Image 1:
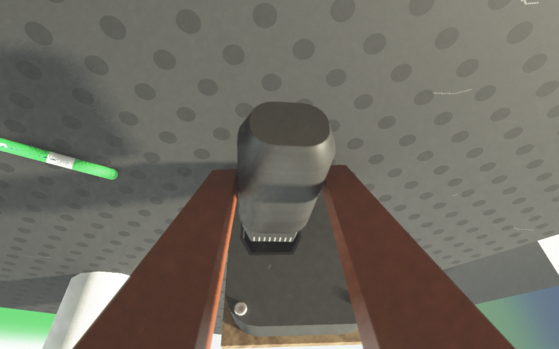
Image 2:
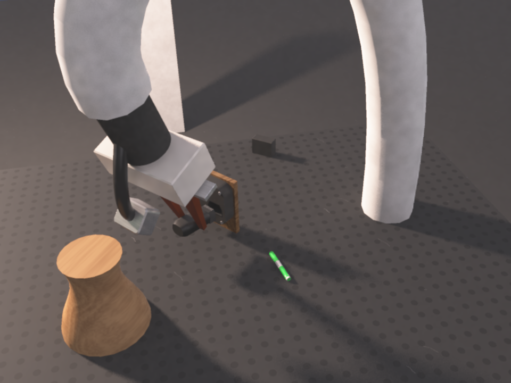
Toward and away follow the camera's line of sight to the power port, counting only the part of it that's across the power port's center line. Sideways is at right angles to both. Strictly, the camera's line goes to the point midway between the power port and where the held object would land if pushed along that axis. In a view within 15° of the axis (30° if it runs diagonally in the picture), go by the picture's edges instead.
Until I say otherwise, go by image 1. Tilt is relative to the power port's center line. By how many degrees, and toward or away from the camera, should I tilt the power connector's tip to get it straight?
4 degrees, toward the camera.
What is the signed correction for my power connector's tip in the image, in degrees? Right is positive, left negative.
4°
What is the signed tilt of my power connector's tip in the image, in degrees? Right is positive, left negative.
-4°
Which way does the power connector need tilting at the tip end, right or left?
Right
